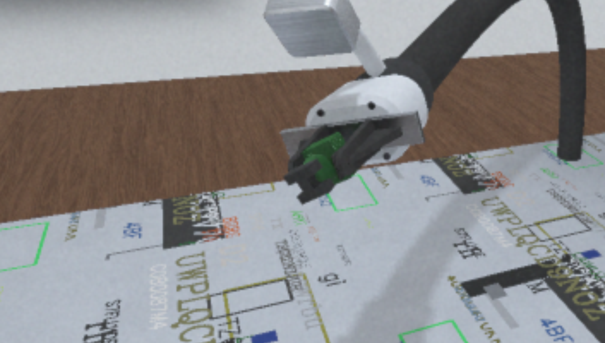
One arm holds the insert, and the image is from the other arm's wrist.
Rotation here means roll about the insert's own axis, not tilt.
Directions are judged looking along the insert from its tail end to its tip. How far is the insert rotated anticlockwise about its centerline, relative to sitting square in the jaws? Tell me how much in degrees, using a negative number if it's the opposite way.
-15
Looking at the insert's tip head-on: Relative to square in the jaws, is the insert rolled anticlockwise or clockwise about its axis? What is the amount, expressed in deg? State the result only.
Anticlockwise, 15 degrees
